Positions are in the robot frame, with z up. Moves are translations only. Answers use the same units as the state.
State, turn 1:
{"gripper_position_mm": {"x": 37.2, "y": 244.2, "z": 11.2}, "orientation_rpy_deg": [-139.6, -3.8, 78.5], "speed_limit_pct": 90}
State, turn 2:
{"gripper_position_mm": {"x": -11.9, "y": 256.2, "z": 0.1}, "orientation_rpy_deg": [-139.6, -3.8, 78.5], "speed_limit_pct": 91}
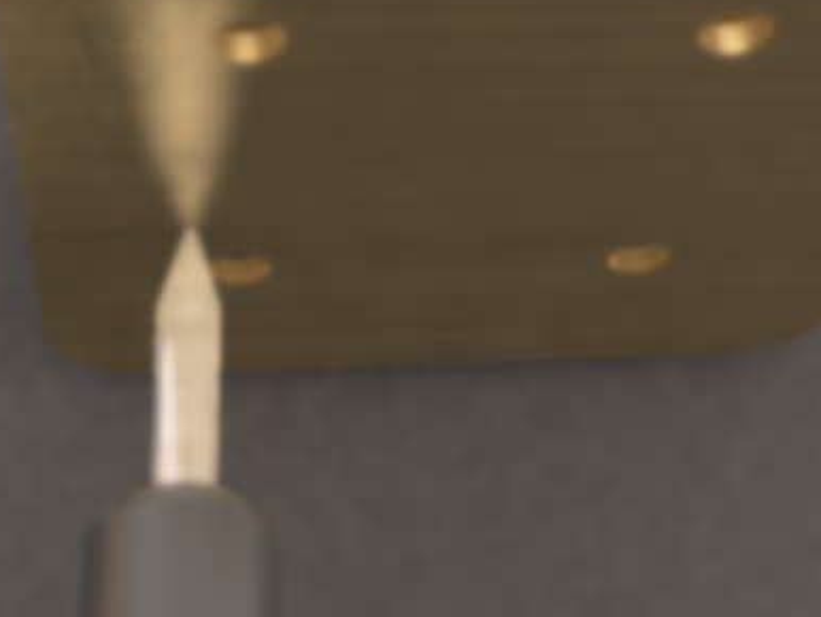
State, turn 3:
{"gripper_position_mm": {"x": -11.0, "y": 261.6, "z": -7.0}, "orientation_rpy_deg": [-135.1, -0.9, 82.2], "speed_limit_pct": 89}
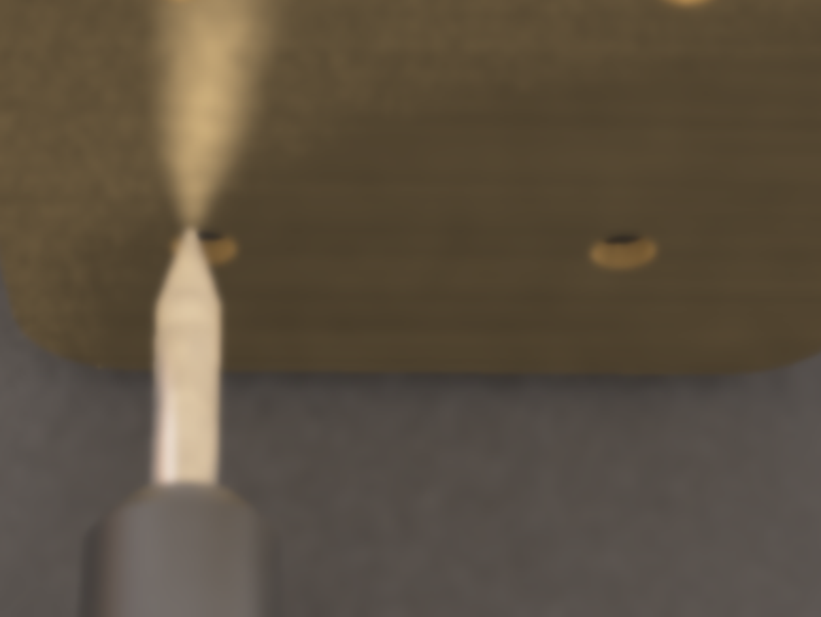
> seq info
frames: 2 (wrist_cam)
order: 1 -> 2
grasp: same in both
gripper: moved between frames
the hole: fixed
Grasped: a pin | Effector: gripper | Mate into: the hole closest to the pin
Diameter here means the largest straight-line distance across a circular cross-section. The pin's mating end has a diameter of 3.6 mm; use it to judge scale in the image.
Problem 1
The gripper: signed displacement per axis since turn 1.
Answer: {"x": -48.2, "y": 17.4, "z": -18.2}
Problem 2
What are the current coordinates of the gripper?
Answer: {"x": -11.0, "y": 261.6, "z": -7.0}
